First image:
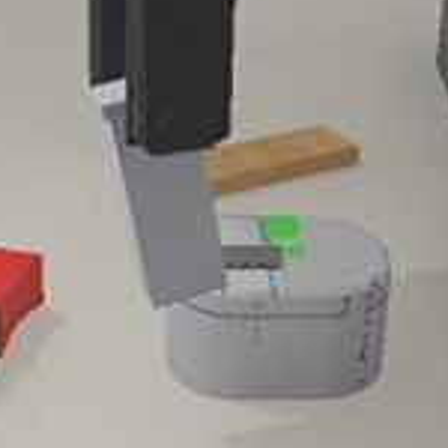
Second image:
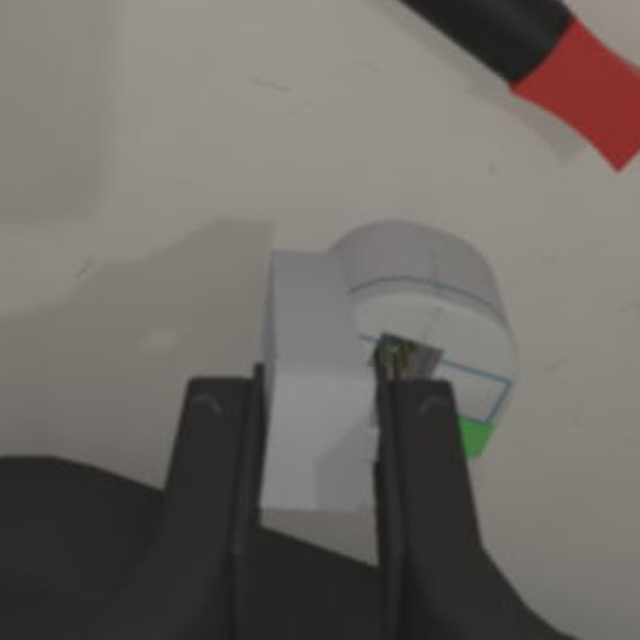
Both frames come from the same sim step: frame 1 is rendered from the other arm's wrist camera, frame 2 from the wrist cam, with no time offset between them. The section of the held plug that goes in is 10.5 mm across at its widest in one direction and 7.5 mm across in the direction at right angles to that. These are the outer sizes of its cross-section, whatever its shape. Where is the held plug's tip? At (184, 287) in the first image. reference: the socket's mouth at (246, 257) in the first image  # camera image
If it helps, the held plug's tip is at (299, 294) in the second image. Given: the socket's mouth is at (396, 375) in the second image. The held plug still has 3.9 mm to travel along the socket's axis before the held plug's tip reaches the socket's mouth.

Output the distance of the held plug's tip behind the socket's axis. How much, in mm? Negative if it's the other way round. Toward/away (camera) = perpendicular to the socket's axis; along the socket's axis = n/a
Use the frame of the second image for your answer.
-15

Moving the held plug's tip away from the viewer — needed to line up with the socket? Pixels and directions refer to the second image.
yes

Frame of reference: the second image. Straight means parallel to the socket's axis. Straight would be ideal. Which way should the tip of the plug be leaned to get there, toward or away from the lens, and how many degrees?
Toward the lens, 10°

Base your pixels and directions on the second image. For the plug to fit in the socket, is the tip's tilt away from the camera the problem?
Yes

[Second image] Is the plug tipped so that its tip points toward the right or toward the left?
Its tip points toward the left.

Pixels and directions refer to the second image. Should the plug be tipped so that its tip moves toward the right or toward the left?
Its tip should move toward the right.

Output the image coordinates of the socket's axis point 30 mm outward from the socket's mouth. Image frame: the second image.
(418, 592)

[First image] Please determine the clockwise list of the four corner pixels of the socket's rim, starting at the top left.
(207, 244), (281, 244), (286, 270), (210, 270)

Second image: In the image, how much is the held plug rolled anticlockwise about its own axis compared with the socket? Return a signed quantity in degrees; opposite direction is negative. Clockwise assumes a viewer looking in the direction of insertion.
13

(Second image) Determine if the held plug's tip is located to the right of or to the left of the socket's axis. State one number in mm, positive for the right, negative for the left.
-11

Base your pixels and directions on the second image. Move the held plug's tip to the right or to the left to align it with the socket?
right

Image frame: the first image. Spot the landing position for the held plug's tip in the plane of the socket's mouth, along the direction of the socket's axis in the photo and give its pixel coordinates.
(183, 312)

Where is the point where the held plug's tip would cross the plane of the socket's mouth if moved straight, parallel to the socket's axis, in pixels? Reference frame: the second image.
(301, 274)

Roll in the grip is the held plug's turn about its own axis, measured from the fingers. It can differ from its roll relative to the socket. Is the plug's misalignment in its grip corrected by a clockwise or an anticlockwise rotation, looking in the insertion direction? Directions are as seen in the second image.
Anticlockwise

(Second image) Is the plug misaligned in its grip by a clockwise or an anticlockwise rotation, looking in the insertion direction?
Clockwise

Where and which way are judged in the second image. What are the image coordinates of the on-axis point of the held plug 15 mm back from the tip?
(307, 359)

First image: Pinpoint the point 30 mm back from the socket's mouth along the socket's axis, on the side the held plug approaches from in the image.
(254, 64)

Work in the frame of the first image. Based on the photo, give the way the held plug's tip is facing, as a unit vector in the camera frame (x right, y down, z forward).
[0.15, 0.90, 0.40]

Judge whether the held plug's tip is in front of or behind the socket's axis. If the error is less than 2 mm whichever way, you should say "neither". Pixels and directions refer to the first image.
in front

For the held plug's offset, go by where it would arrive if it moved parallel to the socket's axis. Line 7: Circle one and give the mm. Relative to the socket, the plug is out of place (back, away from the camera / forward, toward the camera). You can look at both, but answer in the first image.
Forward, toward the camera, 17 mm
